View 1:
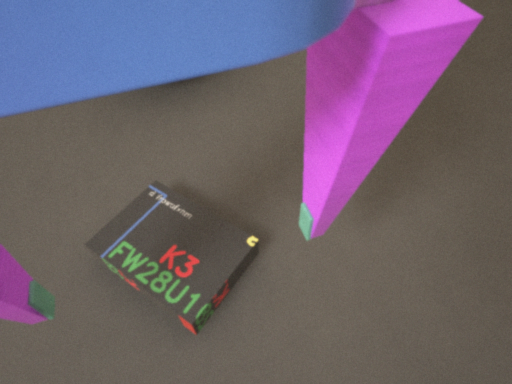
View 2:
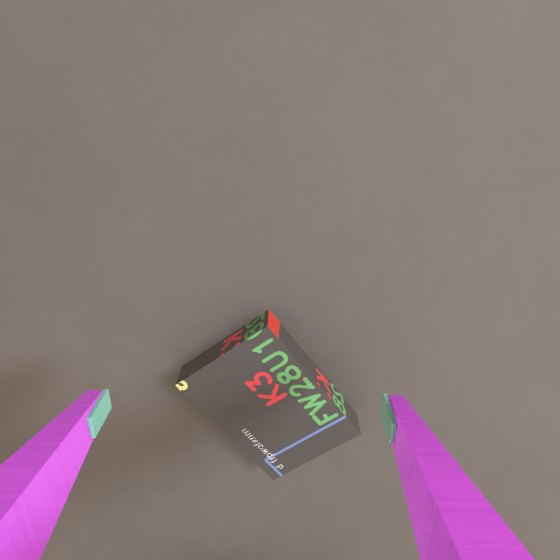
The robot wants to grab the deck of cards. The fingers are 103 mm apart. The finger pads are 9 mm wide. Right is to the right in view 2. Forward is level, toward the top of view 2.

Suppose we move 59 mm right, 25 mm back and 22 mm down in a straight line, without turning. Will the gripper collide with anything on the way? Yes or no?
No
